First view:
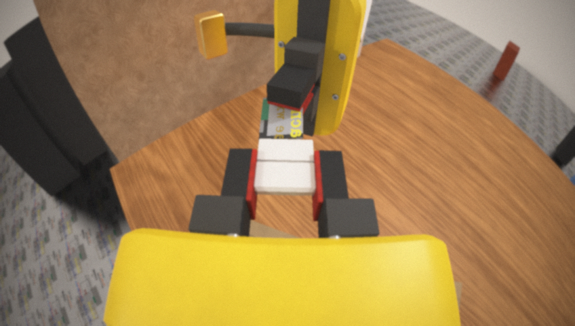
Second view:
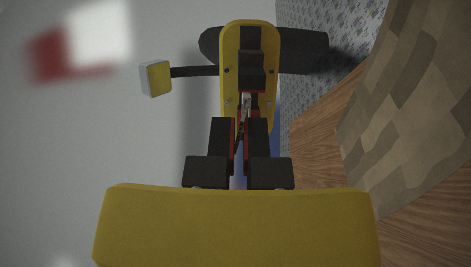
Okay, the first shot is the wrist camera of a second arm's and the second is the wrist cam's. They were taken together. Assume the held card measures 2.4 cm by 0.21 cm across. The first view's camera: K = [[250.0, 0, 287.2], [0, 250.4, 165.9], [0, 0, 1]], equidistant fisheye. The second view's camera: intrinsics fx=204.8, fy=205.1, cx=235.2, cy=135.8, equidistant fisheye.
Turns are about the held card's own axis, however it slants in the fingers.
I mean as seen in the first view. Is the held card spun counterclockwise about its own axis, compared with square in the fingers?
Yes
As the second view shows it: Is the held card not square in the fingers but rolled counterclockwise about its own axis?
No
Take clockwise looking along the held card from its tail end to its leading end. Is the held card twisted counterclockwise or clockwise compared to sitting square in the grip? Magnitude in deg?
Clockwise, 10.5°
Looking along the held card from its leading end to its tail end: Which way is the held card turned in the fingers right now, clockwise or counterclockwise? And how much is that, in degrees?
Counterclockwise, 10.5°
